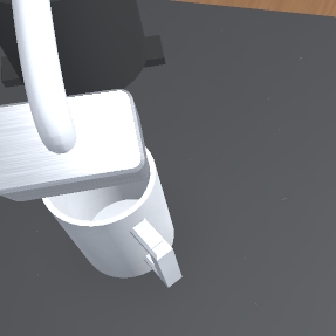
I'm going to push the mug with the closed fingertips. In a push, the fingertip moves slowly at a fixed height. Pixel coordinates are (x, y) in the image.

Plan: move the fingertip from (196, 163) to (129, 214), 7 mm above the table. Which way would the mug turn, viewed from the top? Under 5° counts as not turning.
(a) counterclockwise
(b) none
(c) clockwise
a
